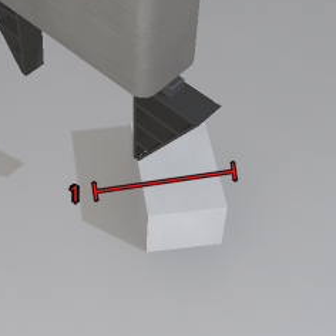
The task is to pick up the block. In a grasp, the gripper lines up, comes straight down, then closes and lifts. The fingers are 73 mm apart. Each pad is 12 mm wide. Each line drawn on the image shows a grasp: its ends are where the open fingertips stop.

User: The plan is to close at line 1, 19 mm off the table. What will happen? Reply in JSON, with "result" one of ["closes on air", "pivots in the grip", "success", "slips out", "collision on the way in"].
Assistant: {"result": "success"}
